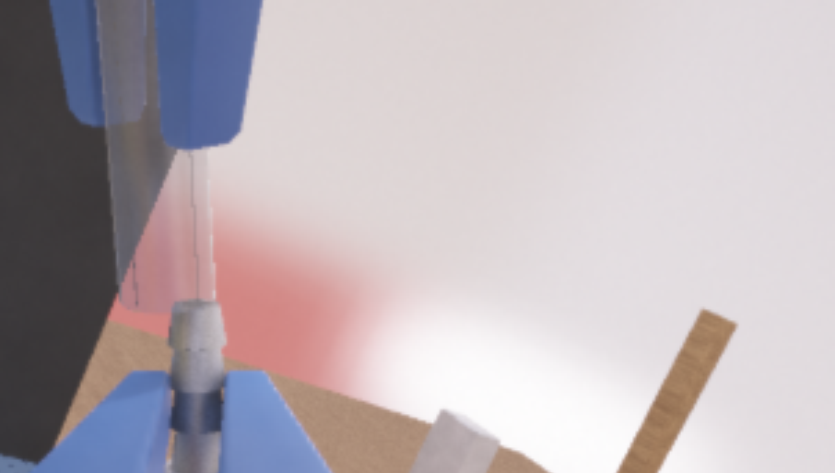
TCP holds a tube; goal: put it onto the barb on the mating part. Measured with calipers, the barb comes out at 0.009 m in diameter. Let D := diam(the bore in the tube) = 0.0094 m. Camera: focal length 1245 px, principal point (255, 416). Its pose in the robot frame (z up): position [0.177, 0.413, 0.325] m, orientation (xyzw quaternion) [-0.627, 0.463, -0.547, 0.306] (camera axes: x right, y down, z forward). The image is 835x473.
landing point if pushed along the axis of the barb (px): (167, 305)
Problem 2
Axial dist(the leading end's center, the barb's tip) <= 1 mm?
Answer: yes
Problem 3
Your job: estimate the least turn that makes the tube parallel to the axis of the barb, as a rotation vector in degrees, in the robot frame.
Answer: [2, 5, -2]
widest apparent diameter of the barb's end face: 47 px
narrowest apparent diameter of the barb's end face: 9 px
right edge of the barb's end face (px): (219, 303)
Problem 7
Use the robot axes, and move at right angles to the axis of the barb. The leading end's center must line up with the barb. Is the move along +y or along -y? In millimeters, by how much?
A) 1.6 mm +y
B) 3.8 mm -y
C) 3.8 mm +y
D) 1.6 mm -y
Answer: B
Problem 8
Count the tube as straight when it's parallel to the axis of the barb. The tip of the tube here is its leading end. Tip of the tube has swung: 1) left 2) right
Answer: 2
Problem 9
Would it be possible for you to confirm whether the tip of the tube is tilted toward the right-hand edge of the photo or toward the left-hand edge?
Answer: It is tilted toward the right-hand edge.
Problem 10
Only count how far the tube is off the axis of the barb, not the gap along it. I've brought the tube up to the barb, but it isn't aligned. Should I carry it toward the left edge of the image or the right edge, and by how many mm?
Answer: The right edge, 4.2 mm
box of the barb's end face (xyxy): [172, 299, 219, 308]
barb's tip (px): (196, 303)
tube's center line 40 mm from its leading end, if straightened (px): (159, 16)
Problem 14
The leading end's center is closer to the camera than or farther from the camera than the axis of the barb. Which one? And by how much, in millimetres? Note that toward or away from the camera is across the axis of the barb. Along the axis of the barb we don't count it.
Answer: closer, 1.1 mm
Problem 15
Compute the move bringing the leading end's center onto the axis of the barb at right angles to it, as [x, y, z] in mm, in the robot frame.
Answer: [1.3, -3.8, 1.7]
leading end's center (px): (167, 300)
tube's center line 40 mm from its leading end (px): (149, 17)
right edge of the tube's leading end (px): (215, 298)
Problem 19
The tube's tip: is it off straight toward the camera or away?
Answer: Away, by 5°.
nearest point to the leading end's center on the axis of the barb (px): (195, 298)
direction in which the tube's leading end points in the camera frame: [0.04, 0.93, 0.37]
